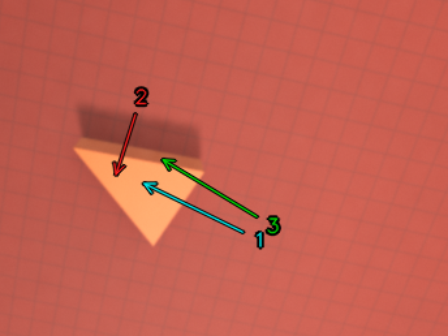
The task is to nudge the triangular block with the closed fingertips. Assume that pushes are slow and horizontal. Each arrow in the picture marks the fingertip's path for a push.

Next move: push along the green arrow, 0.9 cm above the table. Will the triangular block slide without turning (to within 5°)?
No.
